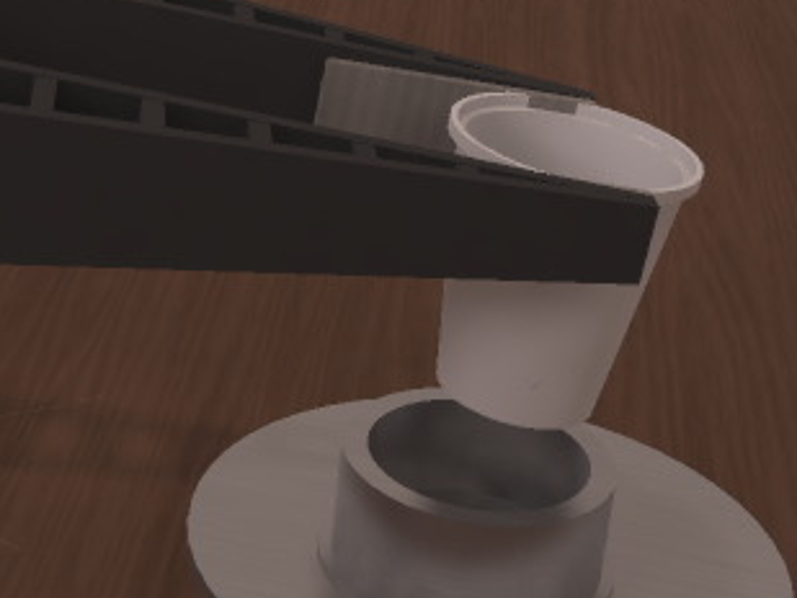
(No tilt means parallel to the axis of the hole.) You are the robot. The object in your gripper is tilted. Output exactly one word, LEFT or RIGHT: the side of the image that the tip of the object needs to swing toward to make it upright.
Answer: RIGHT

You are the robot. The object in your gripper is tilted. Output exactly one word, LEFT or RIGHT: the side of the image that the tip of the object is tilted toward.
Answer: LEFT

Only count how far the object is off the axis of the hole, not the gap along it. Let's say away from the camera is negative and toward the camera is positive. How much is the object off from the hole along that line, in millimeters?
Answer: -1.7 mm

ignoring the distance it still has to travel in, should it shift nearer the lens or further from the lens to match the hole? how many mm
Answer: nearer the lens, 1.7 mm

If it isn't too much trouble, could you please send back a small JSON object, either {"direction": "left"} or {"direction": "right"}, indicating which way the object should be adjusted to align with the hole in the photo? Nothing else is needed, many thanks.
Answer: {"direction": "left"}
